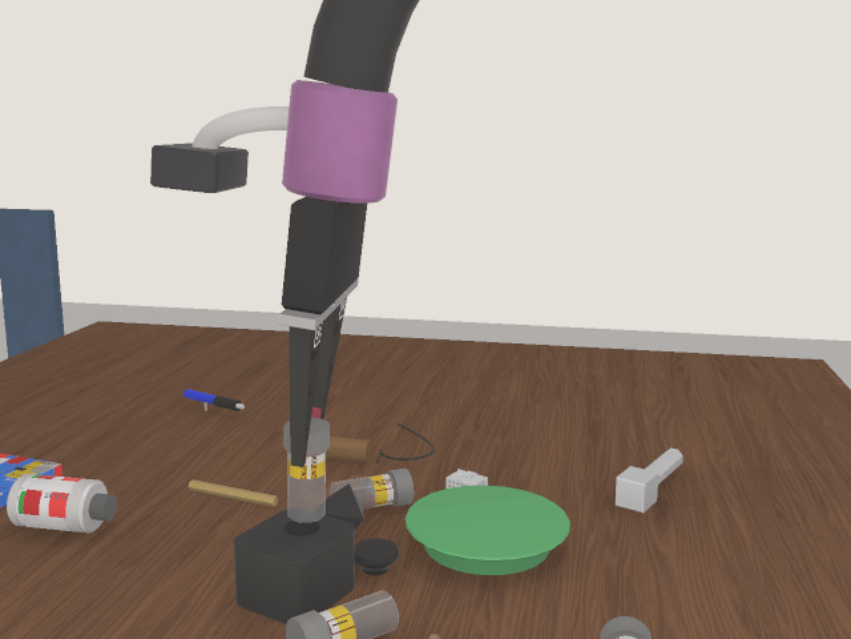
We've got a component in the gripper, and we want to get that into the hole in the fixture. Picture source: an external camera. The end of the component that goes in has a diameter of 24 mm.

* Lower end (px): [306, 514]
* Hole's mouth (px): [301, 527]
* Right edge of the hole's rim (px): [320, 526]
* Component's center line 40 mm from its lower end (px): [306, 457]
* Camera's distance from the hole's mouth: 60.9 cm
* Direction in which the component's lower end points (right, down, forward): [-0.04, 0.97, 0.25]
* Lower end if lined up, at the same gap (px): [301, 512]
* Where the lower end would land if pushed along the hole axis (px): [306, 529]

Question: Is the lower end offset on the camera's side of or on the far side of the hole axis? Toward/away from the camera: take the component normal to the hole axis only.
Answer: Camera's side

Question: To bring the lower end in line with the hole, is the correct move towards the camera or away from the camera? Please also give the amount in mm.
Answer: Away, 4 mm

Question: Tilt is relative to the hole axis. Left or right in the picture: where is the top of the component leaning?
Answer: Right

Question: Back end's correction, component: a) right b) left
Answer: b
